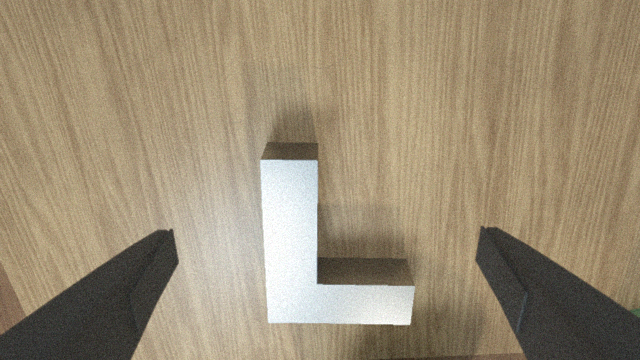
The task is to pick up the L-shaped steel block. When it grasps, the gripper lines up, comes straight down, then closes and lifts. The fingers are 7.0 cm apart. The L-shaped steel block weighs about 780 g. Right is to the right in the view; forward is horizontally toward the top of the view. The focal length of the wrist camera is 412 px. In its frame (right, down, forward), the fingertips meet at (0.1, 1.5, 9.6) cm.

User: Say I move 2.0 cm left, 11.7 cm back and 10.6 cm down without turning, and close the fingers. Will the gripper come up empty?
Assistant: Yes

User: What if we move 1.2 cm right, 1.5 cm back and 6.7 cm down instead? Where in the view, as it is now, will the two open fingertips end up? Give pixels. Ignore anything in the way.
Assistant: (268, 183) and (445, 182)

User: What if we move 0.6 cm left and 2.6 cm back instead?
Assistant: (166, 331) and (436, 329)

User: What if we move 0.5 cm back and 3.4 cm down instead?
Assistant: (213, 198) and (438, 196)
